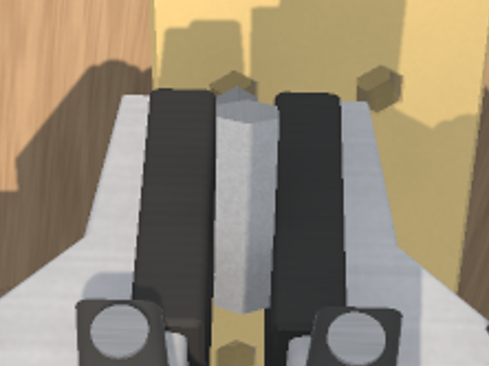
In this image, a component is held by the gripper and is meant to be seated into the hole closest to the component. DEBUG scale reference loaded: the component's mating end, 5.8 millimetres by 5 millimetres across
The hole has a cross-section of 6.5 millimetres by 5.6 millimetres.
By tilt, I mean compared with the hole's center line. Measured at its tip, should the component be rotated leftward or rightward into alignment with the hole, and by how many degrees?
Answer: Leftward, 3°

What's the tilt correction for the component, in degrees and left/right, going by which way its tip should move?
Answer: 3° left

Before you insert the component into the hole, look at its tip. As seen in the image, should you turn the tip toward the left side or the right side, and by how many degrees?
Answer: The left side, 3 degrees

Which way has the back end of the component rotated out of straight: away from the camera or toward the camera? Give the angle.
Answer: Toward the camera, 6°

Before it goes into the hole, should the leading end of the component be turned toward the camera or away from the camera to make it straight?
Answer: toward
